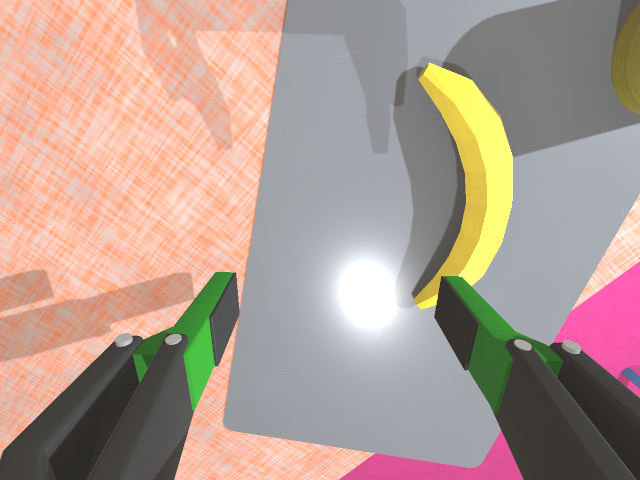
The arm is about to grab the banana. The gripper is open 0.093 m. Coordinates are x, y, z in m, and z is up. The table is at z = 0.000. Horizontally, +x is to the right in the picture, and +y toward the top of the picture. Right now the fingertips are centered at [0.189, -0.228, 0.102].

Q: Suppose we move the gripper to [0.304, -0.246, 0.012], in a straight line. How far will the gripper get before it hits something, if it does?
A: All the way
